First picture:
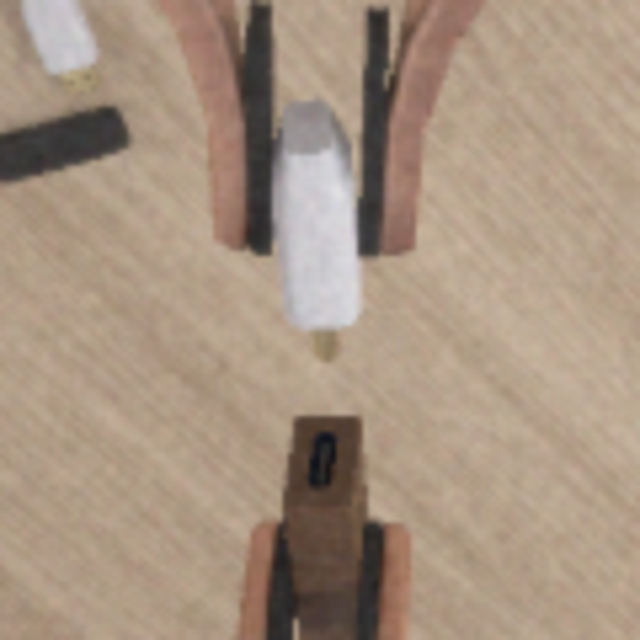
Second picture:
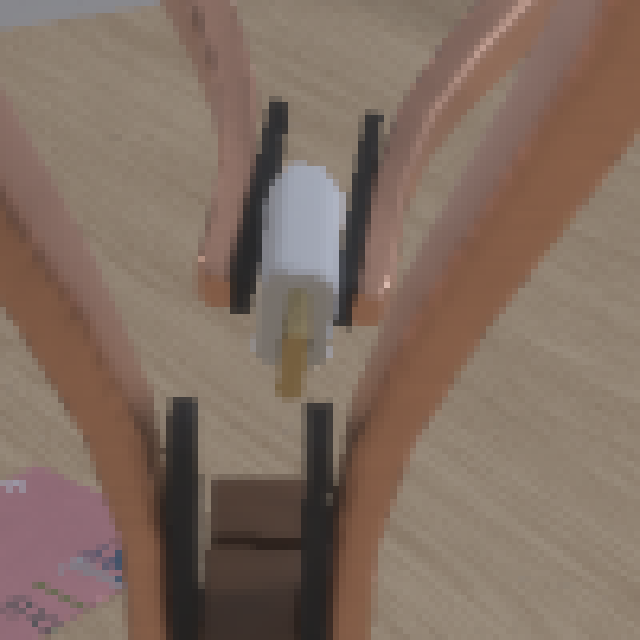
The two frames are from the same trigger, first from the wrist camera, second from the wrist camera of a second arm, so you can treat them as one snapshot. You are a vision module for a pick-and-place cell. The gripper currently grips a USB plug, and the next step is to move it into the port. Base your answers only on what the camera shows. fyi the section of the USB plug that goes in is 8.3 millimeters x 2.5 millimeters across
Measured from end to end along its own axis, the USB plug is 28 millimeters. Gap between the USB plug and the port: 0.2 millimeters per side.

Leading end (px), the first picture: (327, 332)
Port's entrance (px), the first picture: (322, 459)
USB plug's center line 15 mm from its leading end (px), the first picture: (317, 230)
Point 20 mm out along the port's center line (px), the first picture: (309, 331)
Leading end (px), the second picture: (292, 368)
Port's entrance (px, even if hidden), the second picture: (257, 539)
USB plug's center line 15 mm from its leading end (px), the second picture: (298, 272)
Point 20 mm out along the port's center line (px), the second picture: (265, 406)
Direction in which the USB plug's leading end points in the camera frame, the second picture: [-0.01, 0.72, -0.69]
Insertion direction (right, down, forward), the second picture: [0.01, 0.66, -0.75]
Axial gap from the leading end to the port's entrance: 0.0224 m
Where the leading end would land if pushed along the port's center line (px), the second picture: (285, 515)
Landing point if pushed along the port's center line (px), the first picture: (341, 478)
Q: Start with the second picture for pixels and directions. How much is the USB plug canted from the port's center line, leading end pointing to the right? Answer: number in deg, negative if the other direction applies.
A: -1
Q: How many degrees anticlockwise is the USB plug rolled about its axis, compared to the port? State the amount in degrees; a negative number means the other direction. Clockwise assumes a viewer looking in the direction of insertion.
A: +5
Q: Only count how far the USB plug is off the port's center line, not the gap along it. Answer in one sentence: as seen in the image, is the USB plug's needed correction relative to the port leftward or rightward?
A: Its needed correction is leftward.
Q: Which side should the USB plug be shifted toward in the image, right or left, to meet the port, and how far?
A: Left, 2.3 mm
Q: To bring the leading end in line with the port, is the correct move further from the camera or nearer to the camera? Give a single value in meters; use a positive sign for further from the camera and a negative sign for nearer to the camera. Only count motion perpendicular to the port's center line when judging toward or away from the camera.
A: +0.0028
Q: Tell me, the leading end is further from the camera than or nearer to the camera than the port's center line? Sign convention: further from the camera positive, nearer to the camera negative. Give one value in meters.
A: -0.0028
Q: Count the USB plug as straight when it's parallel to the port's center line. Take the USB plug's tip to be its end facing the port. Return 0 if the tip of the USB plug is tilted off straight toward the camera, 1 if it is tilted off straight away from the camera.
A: 1
